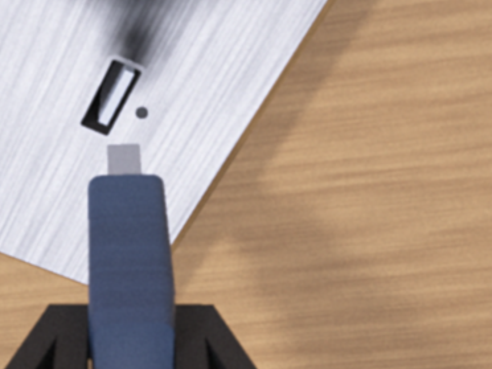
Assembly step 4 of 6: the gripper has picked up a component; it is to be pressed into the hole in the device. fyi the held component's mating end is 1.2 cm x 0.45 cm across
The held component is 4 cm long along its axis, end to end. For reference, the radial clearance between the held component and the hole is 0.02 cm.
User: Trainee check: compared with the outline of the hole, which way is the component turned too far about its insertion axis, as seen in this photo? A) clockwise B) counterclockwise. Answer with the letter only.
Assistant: B
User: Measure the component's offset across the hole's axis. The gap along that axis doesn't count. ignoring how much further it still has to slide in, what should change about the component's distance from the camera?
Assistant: make it closer
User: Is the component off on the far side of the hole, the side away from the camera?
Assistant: Yes
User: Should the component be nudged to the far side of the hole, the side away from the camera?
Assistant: No
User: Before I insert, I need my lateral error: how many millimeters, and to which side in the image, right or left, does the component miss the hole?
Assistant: 2.7 mm, right
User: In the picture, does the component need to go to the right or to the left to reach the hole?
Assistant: It needs to go to the left.
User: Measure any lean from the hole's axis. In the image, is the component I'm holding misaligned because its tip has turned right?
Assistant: No
